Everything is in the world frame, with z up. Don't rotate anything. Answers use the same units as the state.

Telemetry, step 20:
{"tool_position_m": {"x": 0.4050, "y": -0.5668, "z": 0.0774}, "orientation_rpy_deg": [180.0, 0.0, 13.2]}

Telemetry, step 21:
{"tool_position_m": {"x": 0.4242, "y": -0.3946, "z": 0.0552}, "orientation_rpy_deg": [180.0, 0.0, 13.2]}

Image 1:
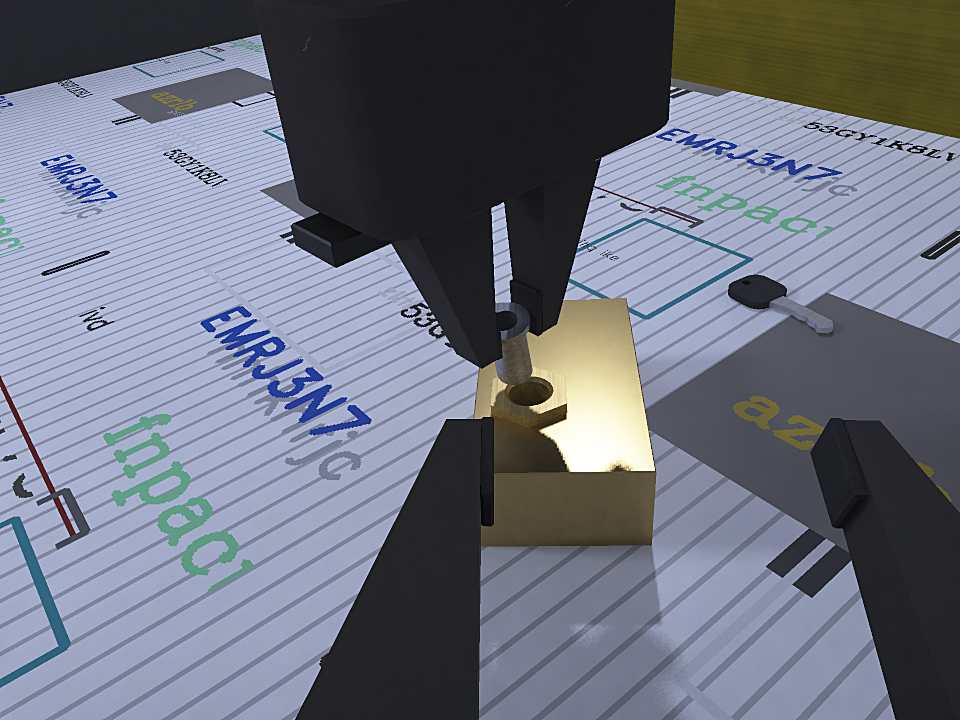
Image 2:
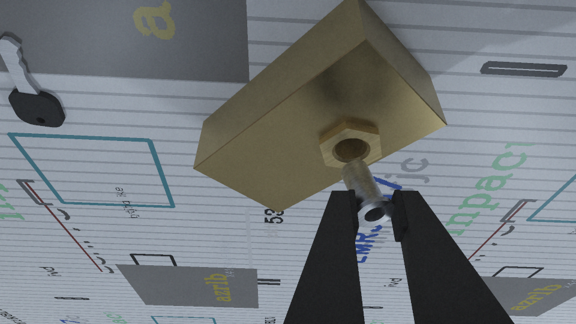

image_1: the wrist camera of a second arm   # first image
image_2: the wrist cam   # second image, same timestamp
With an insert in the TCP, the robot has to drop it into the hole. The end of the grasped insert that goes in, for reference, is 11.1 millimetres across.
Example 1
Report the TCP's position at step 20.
{"x": 0.4050, "y": -0.5668, "z": 0.0774}

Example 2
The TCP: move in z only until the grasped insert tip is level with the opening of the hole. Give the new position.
{"x": 0.4242, "y": -0.3946, "z": 0.0493}

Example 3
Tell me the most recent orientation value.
[180.0, 0.0, 13.2]

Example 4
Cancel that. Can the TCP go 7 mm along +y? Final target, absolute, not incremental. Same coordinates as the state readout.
{"x": 0.4242, "y": -0.3876, "z": 0.0552}
